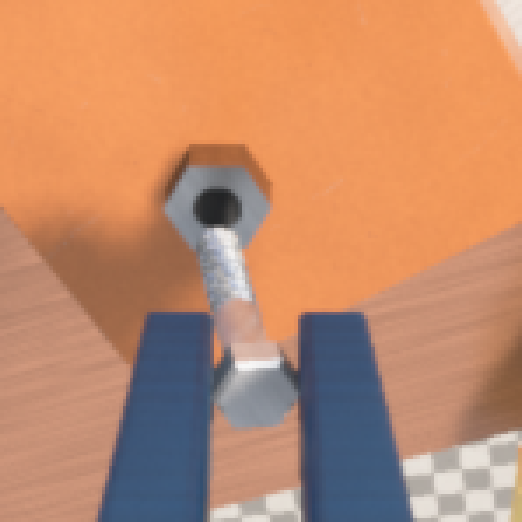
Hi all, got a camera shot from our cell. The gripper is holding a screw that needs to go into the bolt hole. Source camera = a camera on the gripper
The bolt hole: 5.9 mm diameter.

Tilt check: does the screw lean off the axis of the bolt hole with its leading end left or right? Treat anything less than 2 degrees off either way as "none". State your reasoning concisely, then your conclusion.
Leading end at (217, 246)
20 mm back along its center line: (243, 342)
If it were straight, that would be at (211, 347)
The difference has a component of 31.7 px right
At about 9.92 px/mm, that's 31.7 / 9.92 = 3.2 mm
Its back end leans asin(3.2 / 20) = 9° that way, so its leading end points left
=> Left
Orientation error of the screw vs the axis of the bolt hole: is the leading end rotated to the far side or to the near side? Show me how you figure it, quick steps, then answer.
If it were straight, the screw would be seen about 31° from end-on
It's seen about 30° from end-on
Its back end leans 31 - 30 = 1° to the near side, so its leading end points to the far side
=> Far side
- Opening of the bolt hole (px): (217, 208)
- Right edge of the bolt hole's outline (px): (242, 210)
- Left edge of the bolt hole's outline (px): (192, 207)
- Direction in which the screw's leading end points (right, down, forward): [-0.15, -0.51, 0.85]
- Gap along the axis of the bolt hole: 8.6 mm
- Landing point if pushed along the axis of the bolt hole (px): (219, 208)
